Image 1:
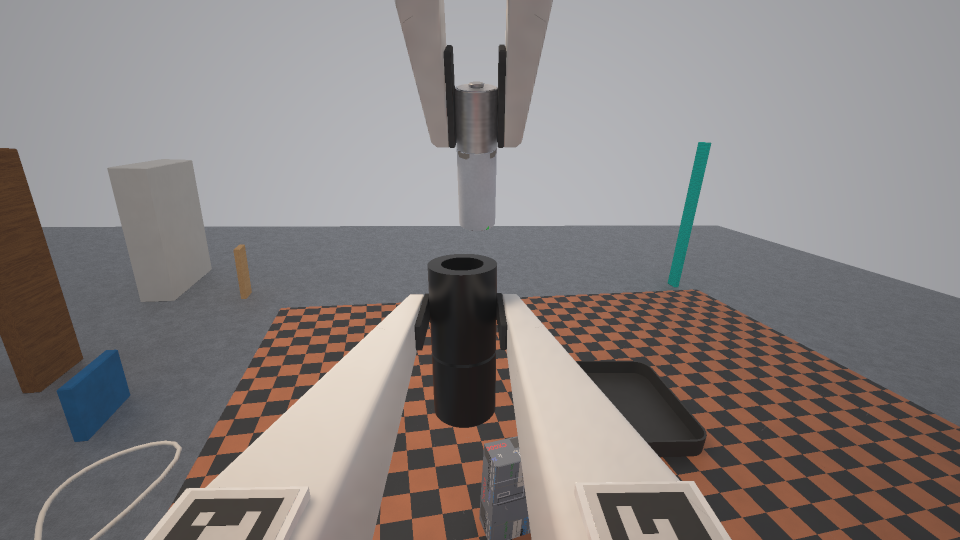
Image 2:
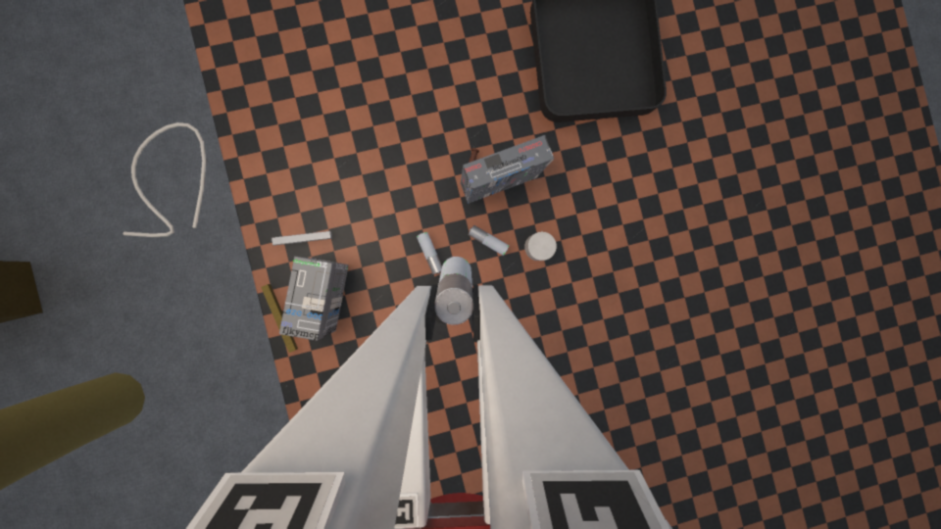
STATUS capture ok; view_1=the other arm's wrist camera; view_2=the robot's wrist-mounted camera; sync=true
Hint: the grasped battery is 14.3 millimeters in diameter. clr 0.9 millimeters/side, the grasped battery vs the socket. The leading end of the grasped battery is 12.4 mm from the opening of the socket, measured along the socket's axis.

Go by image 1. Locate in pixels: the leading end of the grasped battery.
(477, 223)

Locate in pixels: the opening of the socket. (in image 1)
(462, 263)

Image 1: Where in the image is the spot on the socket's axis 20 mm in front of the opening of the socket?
(461, 210)

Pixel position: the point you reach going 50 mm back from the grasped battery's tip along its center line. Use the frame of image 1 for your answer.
(476, 87)

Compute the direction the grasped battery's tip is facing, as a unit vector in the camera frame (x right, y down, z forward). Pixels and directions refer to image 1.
[0.00, 0.82, 0.57]

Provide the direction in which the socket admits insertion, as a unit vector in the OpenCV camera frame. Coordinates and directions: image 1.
[0.00, 0.95, 0.33]

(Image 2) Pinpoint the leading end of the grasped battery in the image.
(456, 270)

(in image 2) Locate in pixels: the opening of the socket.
(447, 298)

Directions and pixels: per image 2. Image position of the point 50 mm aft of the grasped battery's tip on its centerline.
(454, 307)

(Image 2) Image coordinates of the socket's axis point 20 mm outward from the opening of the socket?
(444, 301)

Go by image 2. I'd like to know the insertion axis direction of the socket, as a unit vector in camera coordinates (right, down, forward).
[-0.01, 0.02, 1.00]

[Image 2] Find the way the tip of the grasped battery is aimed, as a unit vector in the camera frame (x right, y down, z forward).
[-0.02, -0.25, 0.97]

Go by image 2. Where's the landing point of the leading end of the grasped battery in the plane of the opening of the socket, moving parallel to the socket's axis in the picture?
(457, 270)

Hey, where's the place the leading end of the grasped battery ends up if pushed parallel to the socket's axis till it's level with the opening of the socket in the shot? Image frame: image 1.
(477, 252)

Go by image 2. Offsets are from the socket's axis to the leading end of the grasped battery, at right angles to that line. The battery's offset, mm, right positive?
5.2 mm

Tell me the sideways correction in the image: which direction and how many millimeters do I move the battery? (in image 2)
Left, 5.2 mm

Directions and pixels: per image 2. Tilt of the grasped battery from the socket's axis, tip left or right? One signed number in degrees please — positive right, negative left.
-1

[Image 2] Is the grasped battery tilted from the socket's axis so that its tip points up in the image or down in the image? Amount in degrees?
Up, 16°

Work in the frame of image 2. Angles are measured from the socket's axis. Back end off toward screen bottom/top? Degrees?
Toward screen bottom, 16°

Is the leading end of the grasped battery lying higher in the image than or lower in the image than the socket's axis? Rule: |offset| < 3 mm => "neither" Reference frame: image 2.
Higher

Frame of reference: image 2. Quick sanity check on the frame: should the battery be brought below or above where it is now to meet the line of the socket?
Below
